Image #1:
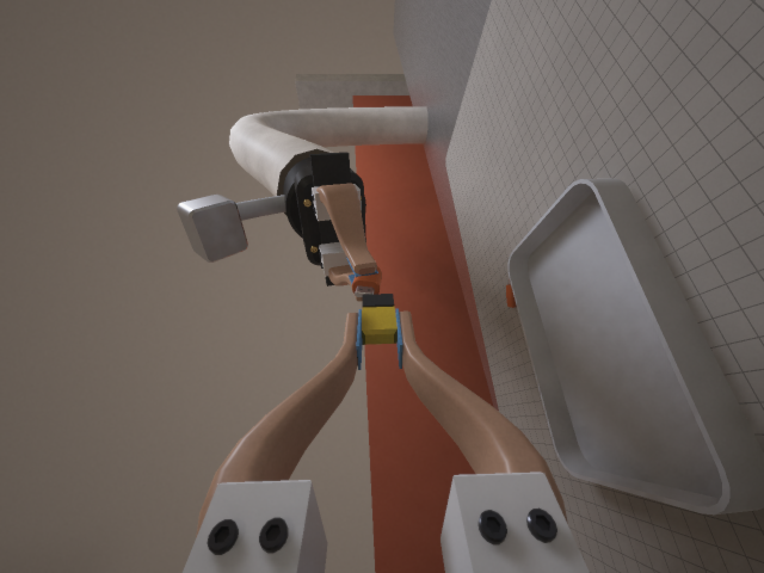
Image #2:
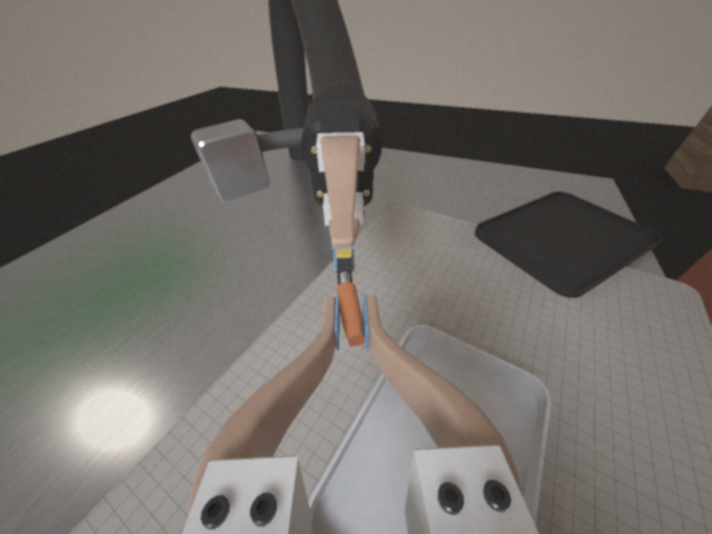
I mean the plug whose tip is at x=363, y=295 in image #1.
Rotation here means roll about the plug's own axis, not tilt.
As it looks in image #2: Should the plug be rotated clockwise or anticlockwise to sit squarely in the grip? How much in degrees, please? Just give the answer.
5.5° clockwise
